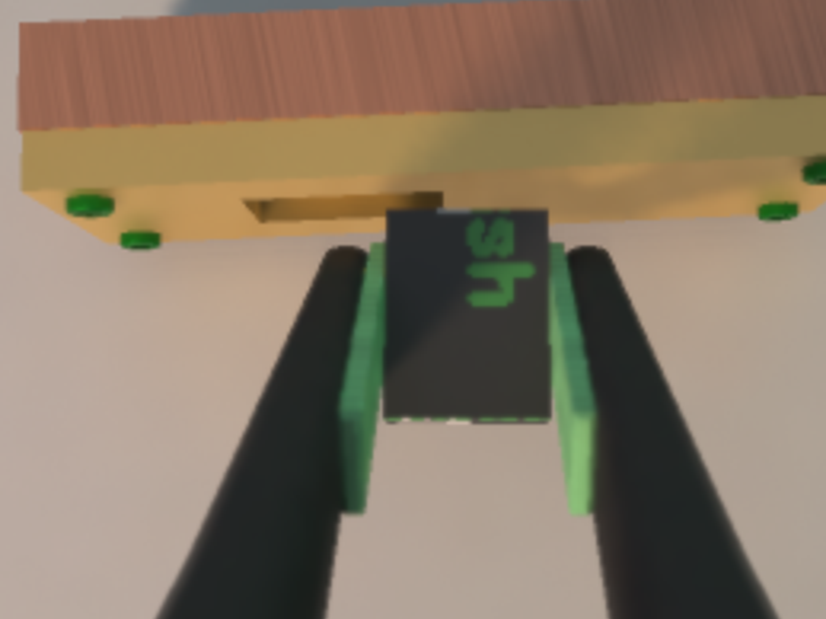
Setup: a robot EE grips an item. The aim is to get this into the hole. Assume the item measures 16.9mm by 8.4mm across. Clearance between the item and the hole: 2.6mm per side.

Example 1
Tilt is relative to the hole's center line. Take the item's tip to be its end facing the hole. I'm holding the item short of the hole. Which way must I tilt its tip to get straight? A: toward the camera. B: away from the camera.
A
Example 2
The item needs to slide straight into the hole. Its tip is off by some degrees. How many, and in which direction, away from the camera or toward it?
2.1 degrees, away from the camera.
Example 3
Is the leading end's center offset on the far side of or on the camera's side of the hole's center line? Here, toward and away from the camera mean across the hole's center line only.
camera's side
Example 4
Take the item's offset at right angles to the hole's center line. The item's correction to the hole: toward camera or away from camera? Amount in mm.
Away from camera, 10.0 mm.
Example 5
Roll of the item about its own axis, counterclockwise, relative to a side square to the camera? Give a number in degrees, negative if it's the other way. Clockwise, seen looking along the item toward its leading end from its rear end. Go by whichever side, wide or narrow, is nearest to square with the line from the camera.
0.0
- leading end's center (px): (467, 217)
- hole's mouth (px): (347, 207)
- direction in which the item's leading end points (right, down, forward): [0.00, -0.97, 0.23]
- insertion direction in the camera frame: [-0.05, -0.98, 0.19]
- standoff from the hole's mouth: 0.36 cm
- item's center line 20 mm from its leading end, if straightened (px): (476, 406)
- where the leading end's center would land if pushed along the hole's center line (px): (465, 184)
